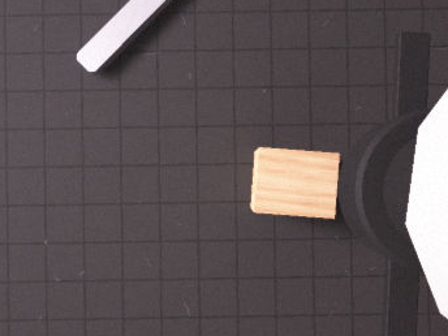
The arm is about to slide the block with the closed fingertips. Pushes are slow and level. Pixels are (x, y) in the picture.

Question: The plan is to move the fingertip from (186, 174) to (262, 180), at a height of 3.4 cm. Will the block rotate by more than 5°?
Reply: No
